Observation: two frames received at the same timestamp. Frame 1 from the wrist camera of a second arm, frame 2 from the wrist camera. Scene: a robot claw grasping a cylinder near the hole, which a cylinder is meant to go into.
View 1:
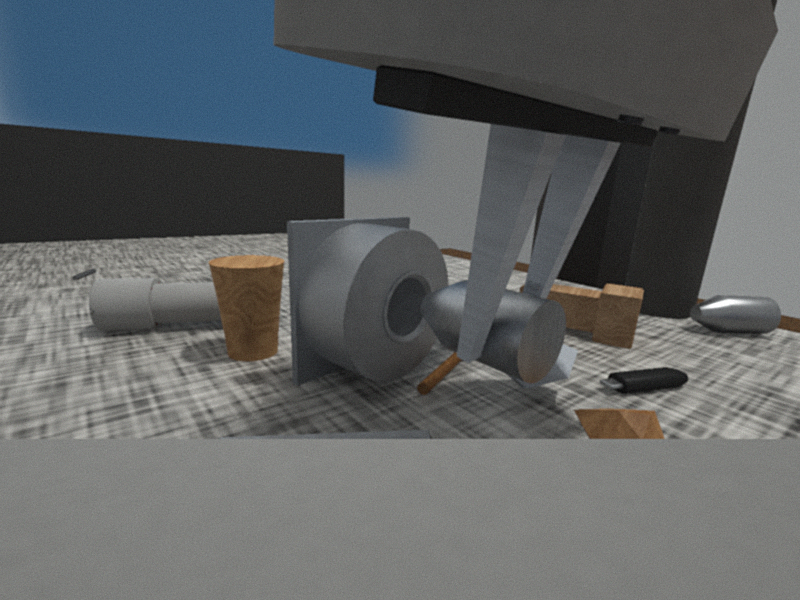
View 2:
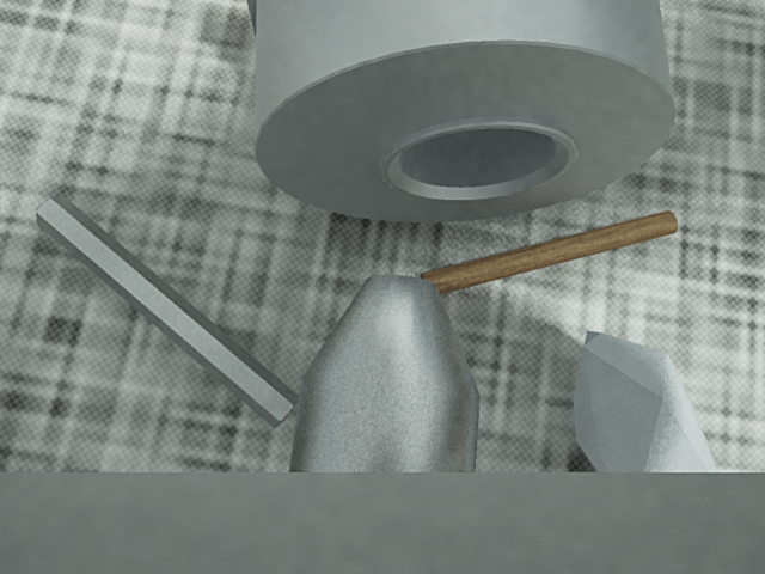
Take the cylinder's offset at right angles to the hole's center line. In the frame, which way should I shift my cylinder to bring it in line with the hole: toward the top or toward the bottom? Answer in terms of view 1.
bottom

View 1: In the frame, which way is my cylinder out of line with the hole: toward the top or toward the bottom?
top

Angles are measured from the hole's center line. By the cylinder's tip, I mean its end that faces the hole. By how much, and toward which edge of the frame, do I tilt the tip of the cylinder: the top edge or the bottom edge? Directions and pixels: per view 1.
2° toward the bottom edge

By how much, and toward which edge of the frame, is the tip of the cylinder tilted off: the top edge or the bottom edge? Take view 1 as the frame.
2° toward the top edge

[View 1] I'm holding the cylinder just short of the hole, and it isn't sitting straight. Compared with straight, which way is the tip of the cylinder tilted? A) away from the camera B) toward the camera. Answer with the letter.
A

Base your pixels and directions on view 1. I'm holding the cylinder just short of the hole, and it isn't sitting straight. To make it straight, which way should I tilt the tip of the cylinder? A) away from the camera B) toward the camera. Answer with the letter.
B

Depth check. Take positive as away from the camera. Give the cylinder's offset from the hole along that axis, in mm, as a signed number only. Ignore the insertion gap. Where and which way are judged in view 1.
-18.1

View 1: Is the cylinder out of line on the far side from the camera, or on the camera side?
On the camera side, 18.1 mm.

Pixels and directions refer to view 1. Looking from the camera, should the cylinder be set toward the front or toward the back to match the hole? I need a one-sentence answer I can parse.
It should be set toward the back.
